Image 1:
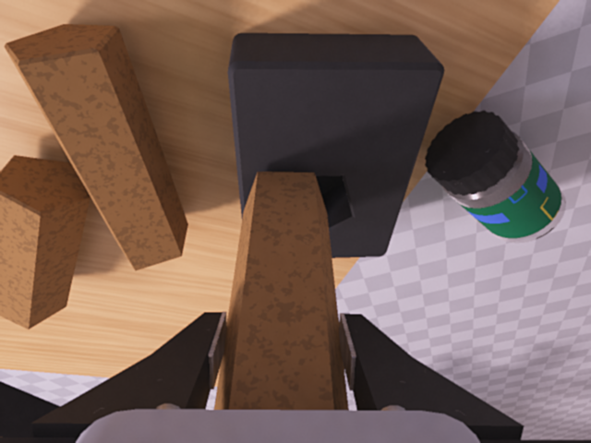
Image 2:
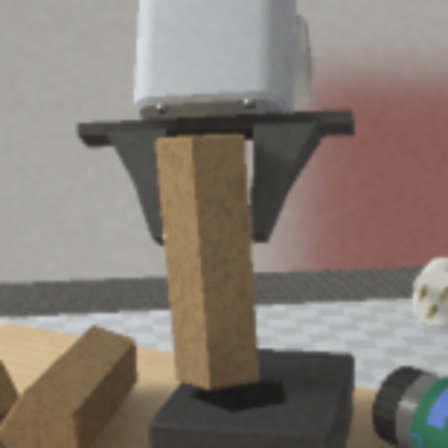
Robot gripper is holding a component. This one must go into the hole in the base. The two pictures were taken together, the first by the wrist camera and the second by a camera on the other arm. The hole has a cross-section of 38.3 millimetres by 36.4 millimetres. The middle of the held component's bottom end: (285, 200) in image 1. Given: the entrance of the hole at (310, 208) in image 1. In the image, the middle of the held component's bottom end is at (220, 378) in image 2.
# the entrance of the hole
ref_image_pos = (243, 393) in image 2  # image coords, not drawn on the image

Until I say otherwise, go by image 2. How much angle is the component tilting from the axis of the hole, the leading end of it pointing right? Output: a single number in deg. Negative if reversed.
2.8
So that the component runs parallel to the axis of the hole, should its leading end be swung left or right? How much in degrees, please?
2.8 deg left
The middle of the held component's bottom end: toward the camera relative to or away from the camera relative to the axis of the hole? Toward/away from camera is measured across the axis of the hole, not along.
Away
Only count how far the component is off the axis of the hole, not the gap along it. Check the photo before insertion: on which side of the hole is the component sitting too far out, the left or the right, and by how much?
The left, 9 mm
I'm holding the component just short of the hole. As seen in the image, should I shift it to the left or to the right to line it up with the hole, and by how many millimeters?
To the right, 9 mm
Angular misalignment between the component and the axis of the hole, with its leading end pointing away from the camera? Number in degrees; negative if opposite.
-3.2
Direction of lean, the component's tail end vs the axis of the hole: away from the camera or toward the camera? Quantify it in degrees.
3.2 deg away
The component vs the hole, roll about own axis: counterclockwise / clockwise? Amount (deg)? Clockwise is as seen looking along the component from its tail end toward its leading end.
0.0 deg
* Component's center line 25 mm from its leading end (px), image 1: (284, 246)
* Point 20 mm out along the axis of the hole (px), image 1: (315, 243)
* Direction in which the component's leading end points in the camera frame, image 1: [0.00, -0.66, 0.75]
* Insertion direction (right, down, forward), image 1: [-0.06, -0.70, 0.72]
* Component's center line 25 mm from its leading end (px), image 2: (216, 317)
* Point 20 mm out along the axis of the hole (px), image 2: (242, 344)
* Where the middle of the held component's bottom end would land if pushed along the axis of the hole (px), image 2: (221, 385)
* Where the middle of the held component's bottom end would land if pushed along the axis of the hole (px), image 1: (285, 195)
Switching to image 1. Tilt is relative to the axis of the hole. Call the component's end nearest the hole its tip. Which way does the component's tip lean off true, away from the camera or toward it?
Away
